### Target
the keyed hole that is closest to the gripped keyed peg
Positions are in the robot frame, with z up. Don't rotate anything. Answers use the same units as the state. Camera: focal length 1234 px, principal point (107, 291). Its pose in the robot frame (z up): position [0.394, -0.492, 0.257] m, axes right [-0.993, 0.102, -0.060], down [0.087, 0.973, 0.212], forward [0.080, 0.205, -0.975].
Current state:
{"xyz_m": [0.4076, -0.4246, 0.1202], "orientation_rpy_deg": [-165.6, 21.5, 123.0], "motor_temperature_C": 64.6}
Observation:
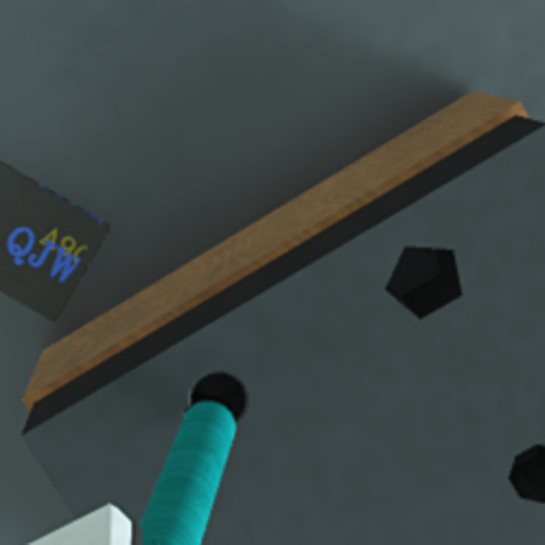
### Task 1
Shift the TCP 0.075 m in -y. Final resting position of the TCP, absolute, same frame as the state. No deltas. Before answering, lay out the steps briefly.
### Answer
Now at [0.4076, -0.4246, 0.1202]
Move by [0.0000, -0.0750, 0.0000]
x: 0.4076 + 0.0000 = 0.4076
y: -0.4246 - 0.0750 = -0.4996
z: 0.1202 + 0.0000 = 0.1202
=> [0.4076, -0.4996, 0.1202]
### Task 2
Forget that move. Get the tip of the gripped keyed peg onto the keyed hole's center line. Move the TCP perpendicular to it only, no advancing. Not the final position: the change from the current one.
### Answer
[-0.0019, -0.0017, 0.0000]
